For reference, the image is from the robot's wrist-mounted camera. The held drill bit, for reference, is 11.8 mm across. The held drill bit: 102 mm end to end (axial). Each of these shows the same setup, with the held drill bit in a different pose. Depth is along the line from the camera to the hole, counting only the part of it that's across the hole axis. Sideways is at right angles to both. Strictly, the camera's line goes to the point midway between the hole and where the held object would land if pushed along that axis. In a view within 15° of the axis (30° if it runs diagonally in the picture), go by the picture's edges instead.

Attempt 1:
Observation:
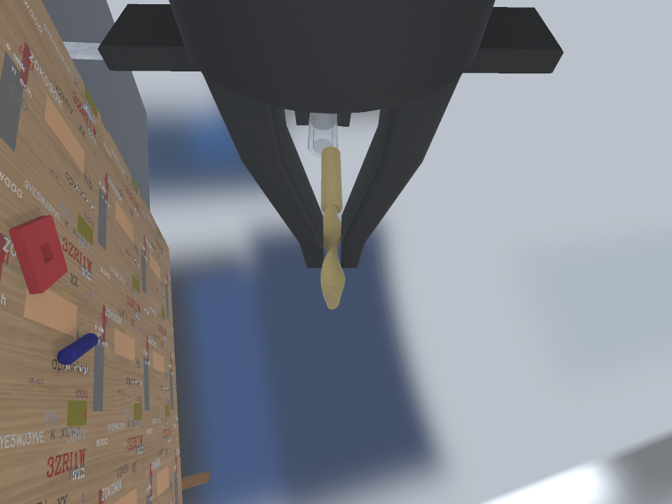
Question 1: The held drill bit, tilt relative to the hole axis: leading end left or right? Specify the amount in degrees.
left, 0.7°
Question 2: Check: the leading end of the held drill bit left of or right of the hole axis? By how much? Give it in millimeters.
right, 5.2 mm
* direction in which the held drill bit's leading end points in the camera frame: [-0.02, -0.83, 0.55]

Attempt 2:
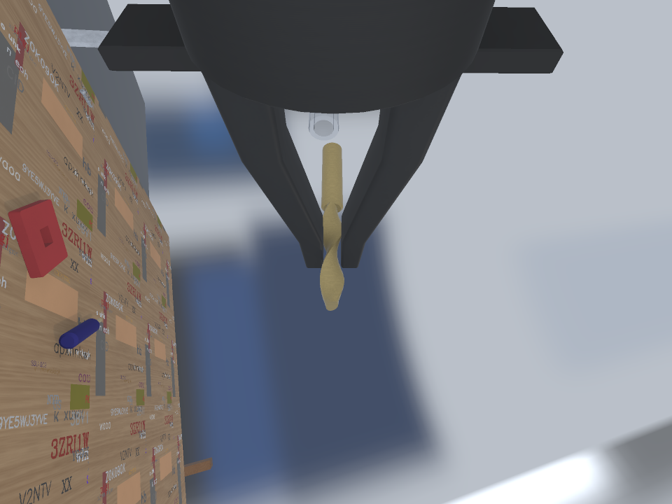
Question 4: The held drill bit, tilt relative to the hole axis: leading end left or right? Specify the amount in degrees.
0.0°
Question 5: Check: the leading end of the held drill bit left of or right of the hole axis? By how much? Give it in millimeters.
right, 5.4 mm
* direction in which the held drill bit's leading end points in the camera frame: [0.00, -0.86, 0.51]

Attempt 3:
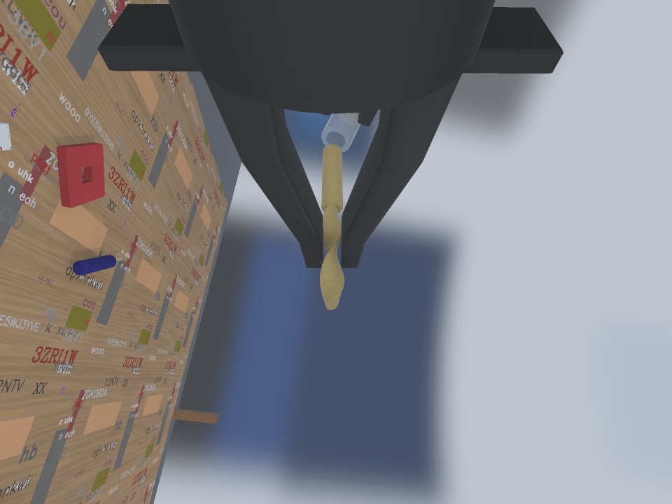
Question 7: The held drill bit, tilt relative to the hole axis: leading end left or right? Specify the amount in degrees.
left, 18.2°
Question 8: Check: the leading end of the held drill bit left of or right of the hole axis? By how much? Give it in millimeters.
right, 1.2 mm
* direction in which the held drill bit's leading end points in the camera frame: [-0.01, -0.85, 0.53]

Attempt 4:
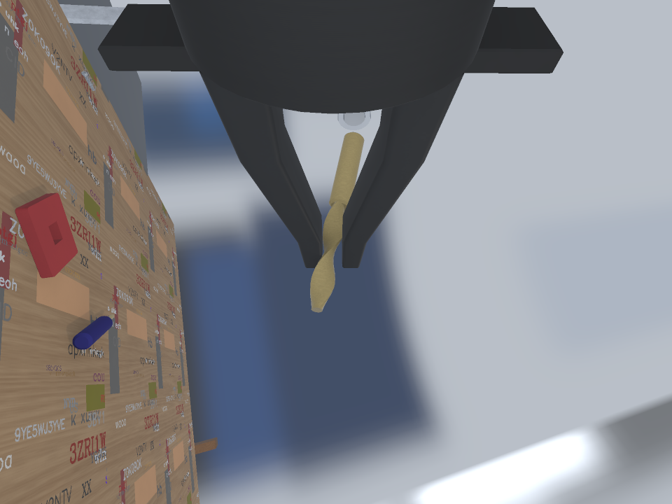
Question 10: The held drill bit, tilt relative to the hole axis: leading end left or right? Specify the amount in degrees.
right, 11.9°
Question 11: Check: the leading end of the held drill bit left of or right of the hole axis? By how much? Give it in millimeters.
left, 0.4 mm
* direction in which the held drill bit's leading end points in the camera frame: [0.19, -0.91, 0.36]

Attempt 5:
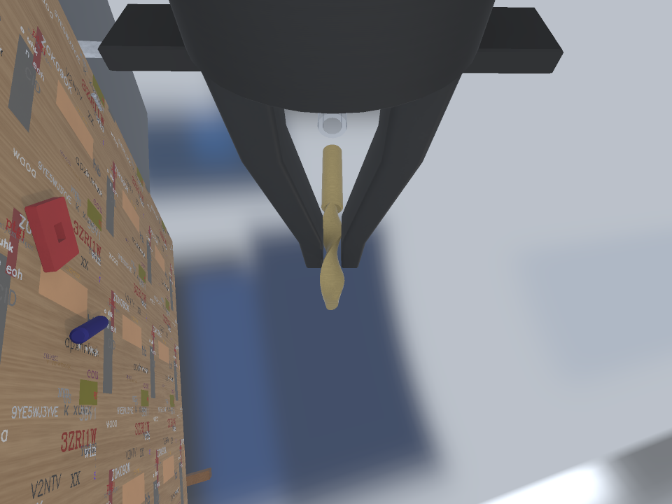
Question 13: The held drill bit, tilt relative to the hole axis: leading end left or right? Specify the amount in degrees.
0.0°
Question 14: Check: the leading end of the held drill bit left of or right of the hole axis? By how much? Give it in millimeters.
0.0 mm
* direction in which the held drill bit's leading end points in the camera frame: [-0.01, -0.85, 0.53]

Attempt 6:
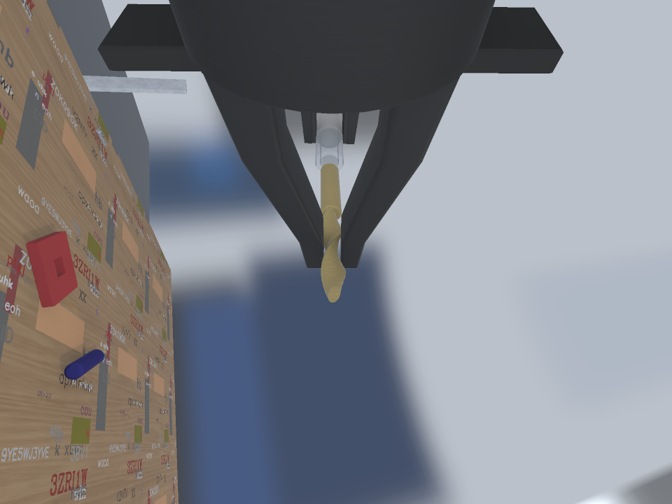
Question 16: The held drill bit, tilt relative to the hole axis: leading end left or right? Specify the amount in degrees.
left, 1.0°
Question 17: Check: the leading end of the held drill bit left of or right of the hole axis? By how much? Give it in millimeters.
0.0 mm
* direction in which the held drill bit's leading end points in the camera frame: [-0.03, -0.71, 0.71]

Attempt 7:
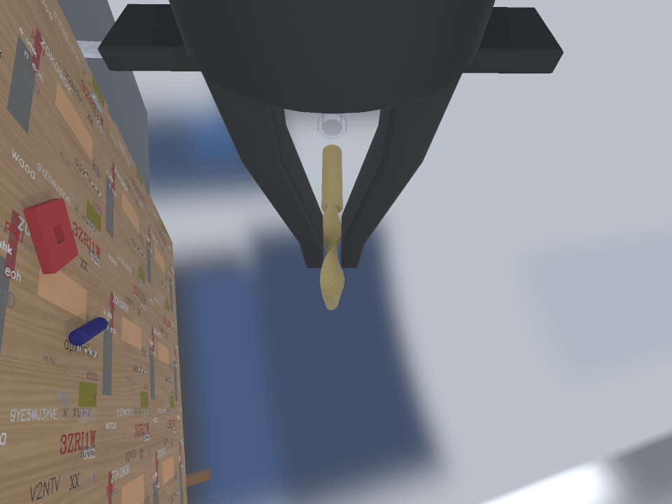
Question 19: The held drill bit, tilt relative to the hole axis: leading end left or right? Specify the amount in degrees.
left, 0.1°
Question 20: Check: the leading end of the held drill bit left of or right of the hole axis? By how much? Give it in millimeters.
0.0 mm
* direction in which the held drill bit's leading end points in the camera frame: [-0.01, -0.85, 0.53]

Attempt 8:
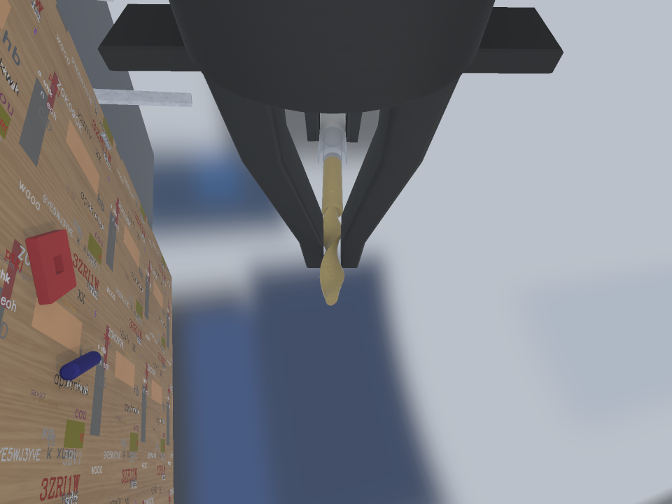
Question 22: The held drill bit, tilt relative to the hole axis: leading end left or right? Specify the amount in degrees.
right, 0.1°
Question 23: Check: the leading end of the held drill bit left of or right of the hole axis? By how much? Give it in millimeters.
0.0 mm
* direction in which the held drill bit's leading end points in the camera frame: [0.00, -0.76, 0.65]
